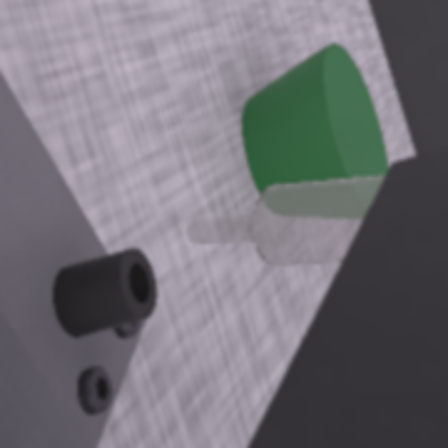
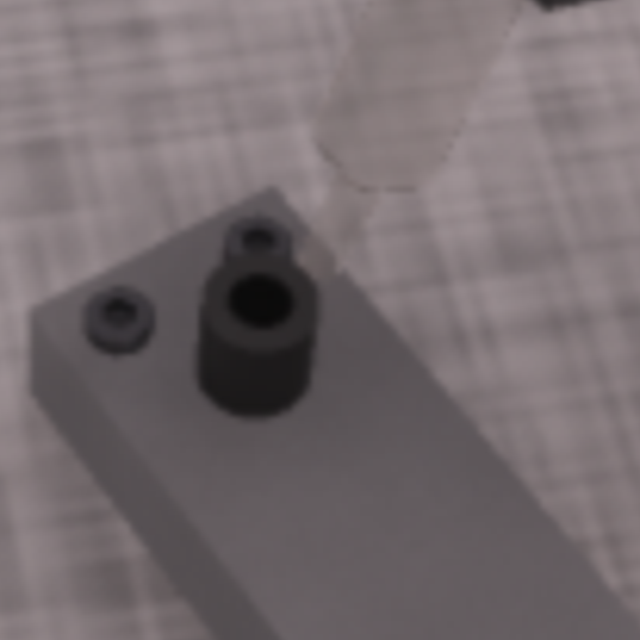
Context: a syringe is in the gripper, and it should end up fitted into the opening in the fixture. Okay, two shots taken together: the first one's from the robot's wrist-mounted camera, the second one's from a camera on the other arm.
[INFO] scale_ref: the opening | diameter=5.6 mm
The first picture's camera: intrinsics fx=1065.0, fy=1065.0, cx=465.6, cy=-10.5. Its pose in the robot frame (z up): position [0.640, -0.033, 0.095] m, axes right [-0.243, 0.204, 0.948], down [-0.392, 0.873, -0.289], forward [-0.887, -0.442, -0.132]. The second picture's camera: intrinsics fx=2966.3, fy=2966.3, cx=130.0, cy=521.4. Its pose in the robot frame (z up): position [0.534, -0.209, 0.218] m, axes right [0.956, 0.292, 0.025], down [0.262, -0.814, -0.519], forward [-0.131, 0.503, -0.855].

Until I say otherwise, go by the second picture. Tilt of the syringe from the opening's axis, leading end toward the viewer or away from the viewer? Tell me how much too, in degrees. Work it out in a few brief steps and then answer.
Leading end at (318, 266)
20 mm back along its center line: (410, 75)
If it were straight, that would be at (340, 100)
The difference has a component of 42.0 px away from the viewer
At about 10.83 px/mm, that's 42.0 / 10.83 = 3.9 mm
Its tail end leans asin(3.9 / 20) = 11° that way, so its leading end points toward the viewer
Answer: toward, 11°

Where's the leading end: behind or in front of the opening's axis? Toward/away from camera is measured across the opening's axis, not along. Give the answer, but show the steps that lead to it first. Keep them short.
The second picture: leading end at (318, 266), opening at (260, 301)
The first picture: leading end at (194, 232), opening at (139, 283)
Let g be the gap along the axis, d the offset away from the second picture's camera, and s the offset to the right in the second picture
s ≈ 4.1 mm
In the second picture it looks 3.1 mm out along the axis: 0.58 g + 0.81 d - 0.01 s = 3.1
In the first picture it looks 8.0 mm out along the axis: 0.89 g - 0.05 d - 0.46 s = 8.0
Solving: g = 10.9 mm, d = -3.9 mm
Answer: in front

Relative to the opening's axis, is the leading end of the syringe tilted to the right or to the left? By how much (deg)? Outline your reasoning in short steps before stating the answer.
Leading end at (318, 266)
20 mm back along its center line: (410, 75)
If it were straight, that would be at (340, 100)
The difference has a component of 67.9 px to the right
At about 14.0 px/mm, that's 67.9 / 14.0 = 4.9 mm
Its tail end leans asin(4.9 / 20) = 14° that way, so its leading end points to the left
Answer: left, 14°
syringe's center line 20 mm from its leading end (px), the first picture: (323, 222)
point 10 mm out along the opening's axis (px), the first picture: (207, 264)
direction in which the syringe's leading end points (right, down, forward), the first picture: [-0.90, 0.15, 0.41]
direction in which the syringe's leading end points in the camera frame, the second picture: [-0.29, 0.63, 0.72]
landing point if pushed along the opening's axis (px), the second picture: (307, 347)
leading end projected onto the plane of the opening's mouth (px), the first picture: (119, 253)

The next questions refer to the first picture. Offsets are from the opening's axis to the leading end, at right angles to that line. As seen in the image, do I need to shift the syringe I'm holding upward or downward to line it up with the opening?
downward

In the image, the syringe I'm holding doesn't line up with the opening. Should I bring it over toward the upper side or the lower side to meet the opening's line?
lower
